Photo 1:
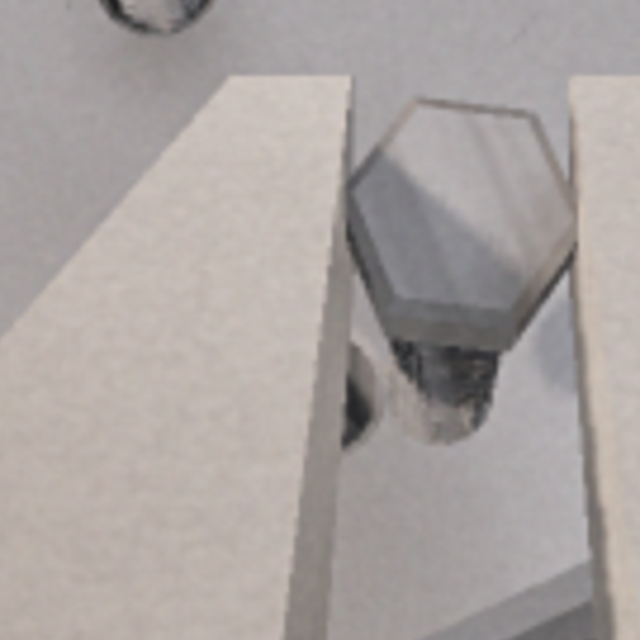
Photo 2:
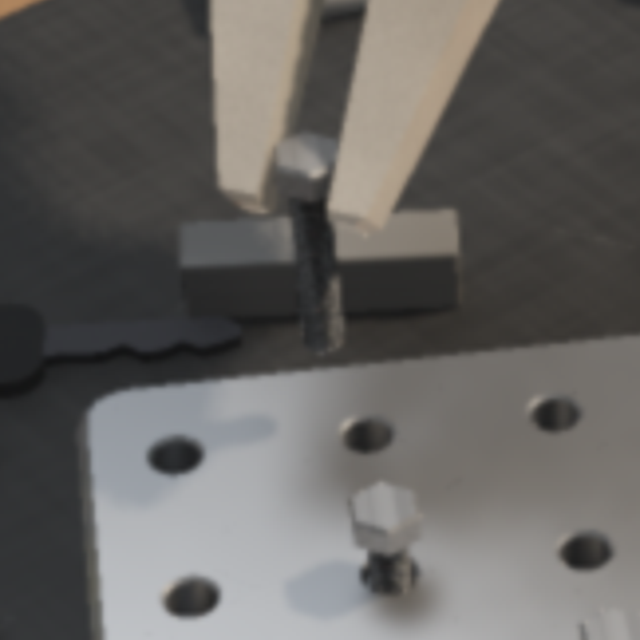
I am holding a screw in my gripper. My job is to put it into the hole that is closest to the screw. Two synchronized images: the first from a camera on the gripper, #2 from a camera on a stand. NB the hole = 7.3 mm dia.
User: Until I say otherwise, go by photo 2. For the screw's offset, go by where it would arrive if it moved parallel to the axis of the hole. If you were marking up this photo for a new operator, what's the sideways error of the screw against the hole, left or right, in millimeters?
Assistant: Left, 5.1 mm
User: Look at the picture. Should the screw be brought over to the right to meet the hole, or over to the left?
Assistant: right
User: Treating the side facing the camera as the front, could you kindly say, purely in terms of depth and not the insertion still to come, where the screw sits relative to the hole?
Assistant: Behind it
